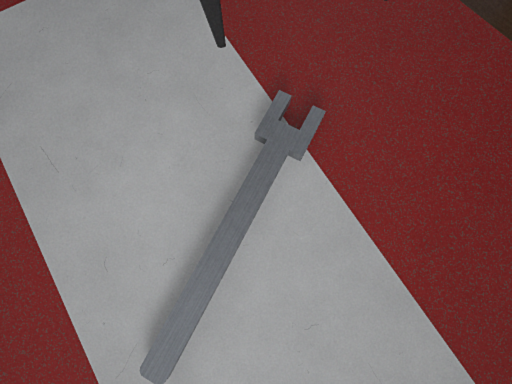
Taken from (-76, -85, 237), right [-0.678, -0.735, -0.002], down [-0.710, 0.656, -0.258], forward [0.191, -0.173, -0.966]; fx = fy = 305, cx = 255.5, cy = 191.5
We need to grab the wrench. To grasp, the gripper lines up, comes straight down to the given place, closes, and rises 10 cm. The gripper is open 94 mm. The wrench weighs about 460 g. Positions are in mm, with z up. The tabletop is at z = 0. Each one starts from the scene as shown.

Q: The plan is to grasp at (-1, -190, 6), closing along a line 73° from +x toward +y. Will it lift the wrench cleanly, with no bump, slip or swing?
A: No

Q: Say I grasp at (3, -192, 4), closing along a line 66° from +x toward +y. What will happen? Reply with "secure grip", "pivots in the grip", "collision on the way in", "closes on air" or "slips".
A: pivots in the grip

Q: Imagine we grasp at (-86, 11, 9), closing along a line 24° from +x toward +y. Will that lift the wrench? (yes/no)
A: no

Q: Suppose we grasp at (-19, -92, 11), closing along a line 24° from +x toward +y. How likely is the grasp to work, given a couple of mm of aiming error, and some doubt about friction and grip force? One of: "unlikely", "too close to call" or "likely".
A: too close to call

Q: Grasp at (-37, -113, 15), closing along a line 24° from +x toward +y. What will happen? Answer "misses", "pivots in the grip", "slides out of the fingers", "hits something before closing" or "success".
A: misses

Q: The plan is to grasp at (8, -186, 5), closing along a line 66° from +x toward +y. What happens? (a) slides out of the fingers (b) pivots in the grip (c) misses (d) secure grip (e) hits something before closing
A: b

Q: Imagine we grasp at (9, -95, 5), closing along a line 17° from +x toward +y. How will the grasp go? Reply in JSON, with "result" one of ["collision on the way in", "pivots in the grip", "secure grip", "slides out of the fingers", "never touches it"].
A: {"result": "collision on the way in"}

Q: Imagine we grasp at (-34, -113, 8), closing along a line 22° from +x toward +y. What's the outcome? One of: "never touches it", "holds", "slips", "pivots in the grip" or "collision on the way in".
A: holds

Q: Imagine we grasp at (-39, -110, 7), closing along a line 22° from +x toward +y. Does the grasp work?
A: Yes

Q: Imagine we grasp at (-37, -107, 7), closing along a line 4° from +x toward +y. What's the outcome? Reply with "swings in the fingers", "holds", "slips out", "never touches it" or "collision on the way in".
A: holds

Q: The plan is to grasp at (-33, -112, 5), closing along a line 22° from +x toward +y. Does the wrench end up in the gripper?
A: Yes
